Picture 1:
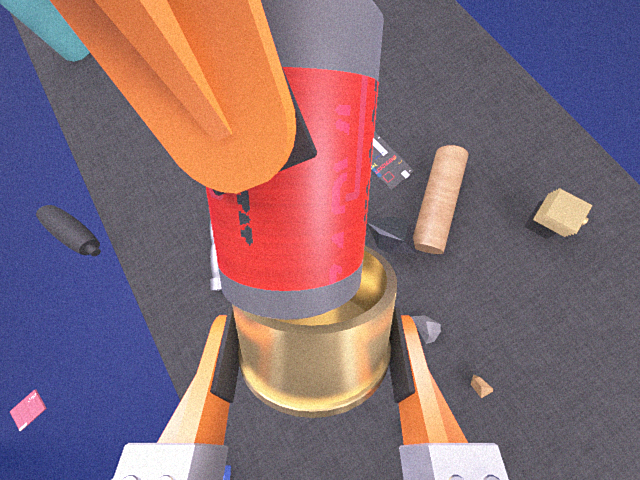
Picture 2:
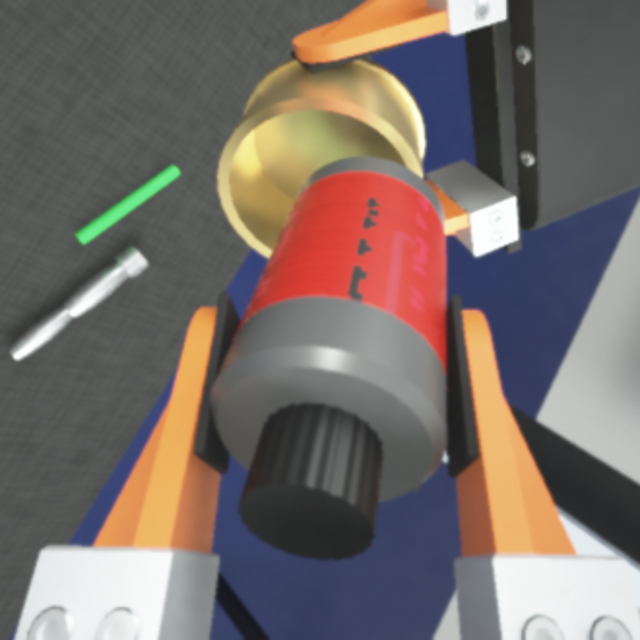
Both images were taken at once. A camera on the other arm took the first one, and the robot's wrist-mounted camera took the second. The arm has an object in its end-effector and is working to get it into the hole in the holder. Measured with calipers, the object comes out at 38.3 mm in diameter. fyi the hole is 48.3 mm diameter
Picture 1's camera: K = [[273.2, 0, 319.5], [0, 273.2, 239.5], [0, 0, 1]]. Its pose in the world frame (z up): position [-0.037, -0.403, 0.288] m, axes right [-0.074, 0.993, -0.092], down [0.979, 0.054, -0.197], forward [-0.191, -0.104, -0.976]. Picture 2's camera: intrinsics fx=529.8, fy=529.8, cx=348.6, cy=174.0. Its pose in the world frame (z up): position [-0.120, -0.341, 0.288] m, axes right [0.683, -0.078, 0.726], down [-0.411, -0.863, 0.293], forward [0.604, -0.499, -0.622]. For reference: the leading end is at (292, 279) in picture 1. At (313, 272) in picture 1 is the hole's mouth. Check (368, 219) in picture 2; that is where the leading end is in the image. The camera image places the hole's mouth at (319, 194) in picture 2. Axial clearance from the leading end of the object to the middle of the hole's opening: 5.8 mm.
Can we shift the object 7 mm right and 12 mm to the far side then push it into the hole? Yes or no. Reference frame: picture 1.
No. Tilt the object's back end 4° to the near side, pivoting on its leading end. Then make that move, and push it straight in.
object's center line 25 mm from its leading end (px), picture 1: (290, 193)
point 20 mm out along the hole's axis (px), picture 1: (313, 216)
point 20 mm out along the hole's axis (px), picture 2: (308, 240)
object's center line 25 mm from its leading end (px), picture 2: (354, 285)
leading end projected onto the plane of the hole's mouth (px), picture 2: (369, 206)
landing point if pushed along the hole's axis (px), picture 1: (293, 295)
